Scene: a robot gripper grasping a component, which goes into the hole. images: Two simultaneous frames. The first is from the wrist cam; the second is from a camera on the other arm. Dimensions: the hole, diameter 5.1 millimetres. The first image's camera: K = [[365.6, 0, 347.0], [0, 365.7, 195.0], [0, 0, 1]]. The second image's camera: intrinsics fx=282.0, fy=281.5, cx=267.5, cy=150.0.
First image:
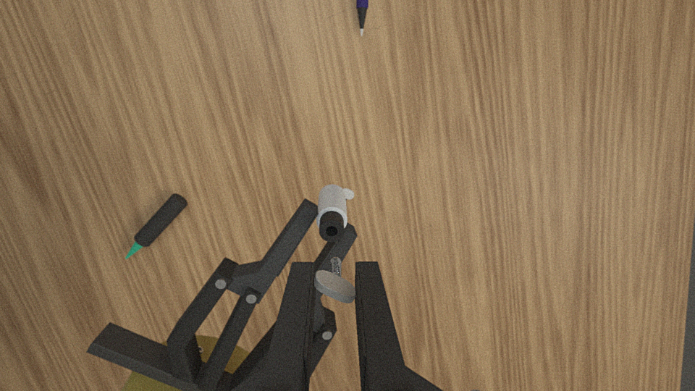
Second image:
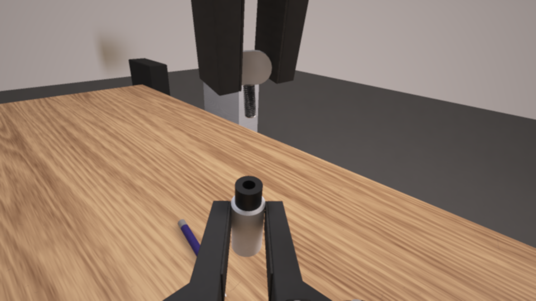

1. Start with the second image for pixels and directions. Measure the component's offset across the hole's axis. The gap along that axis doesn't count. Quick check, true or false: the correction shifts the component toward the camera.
True

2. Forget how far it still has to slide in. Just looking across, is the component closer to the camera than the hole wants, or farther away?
farther away

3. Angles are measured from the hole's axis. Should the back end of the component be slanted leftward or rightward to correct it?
It should be slanted rightward.

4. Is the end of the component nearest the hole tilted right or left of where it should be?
right

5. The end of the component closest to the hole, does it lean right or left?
It leans right.

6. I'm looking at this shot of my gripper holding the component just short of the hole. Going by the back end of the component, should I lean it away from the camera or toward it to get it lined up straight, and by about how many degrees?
Toward the camera, 5°

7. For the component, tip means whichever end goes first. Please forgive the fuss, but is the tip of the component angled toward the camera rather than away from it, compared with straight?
Yes

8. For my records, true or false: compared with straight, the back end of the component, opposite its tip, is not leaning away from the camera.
False
